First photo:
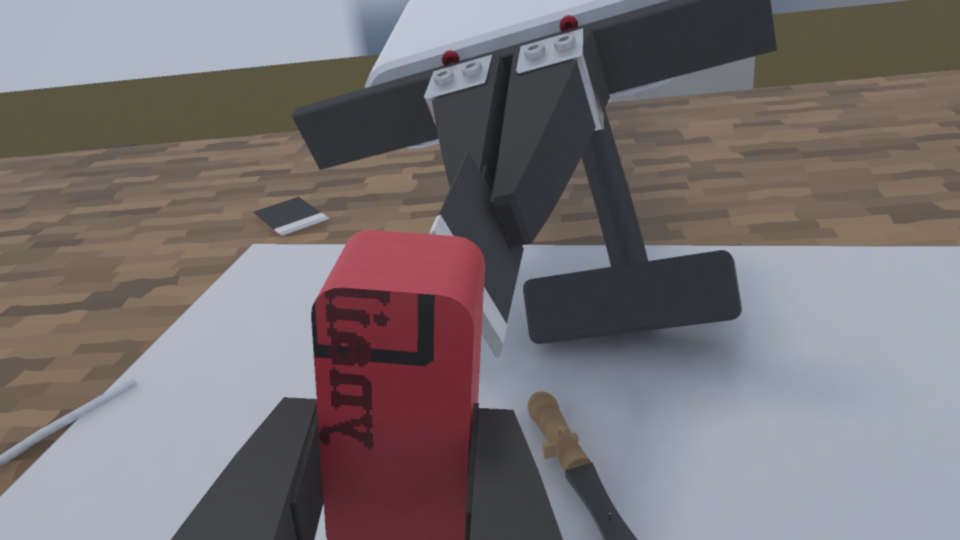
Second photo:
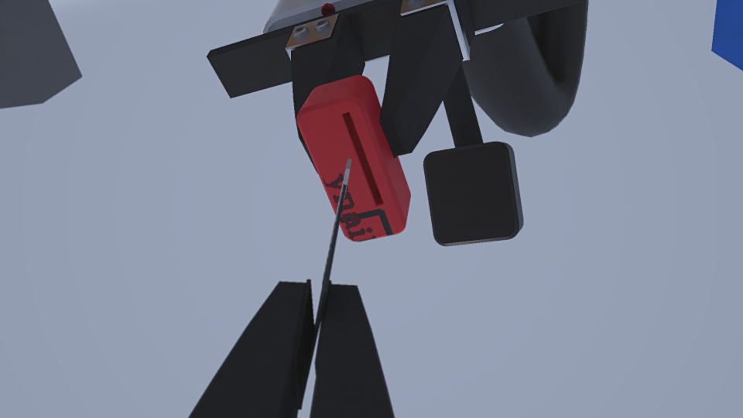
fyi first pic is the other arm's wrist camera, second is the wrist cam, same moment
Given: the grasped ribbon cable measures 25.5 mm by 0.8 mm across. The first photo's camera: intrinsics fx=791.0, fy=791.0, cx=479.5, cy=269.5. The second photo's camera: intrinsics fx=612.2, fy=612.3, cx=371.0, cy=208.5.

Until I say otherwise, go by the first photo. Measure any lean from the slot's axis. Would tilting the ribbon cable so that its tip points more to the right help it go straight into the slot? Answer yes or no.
yes

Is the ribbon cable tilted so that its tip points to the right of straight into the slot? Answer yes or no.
no

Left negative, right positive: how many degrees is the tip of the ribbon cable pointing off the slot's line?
-3°

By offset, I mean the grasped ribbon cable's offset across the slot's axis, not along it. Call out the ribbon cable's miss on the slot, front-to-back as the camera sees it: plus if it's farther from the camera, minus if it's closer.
+2.6 mm

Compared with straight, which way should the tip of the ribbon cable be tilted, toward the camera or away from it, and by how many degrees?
Toward the camera, 4°

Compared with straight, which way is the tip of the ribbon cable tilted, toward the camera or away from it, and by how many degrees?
Away from the camera, 4°
